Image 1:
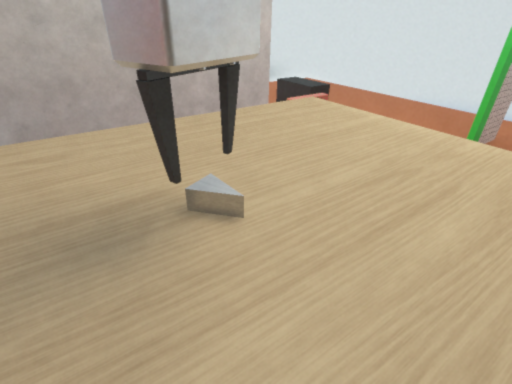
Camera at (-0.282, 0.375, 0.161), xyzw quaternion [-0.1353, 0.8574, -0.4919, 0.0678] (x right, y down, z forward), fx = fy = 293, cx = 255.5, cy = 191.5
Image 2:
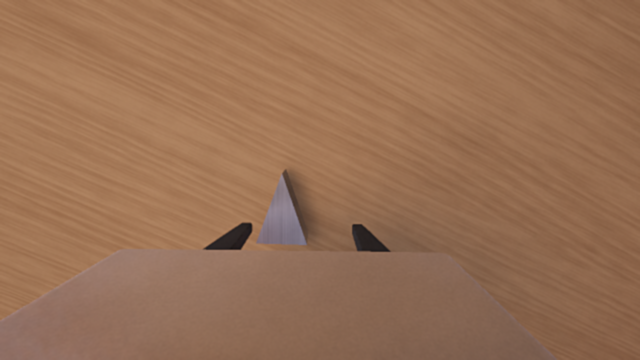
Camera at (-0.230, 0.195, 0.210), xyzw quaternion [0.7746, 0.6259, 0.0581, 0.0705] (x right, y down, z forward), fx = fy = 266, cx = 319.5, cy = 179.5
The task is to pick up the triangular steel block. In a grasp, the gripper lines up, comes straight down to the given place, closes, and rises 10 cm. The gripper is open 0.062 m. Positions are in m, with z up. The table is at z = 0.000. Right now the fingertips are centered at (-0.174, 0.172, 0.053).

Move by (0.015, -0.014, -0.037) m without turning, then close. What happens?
It's held firmly, and lifts cleanly.
